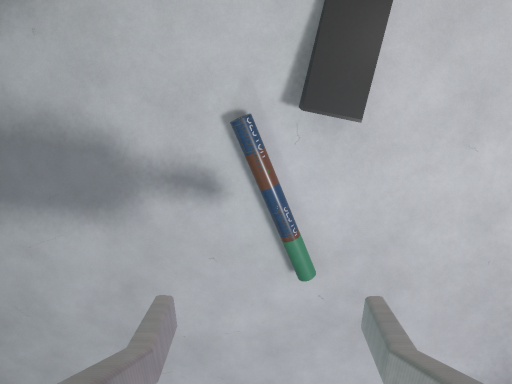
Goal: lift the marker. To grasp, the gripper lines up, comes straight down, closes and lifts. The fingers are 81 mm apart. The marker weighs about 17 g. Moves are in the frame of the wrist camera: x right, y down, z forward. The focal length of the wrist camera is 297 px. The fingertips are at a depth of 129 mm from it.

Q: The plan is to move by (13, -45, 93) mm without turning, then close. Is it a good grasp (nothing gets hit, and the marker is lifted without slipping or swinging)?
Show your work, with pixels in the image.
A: Open fingertips: (226, 202) and (334, 202)
Their height above the table: 13 mm
Way in: clear.
The fingers overlap it by 3 mm from their tips.
They meet a corner or a slope.
That's too steep for friction to hold.
Answer: No
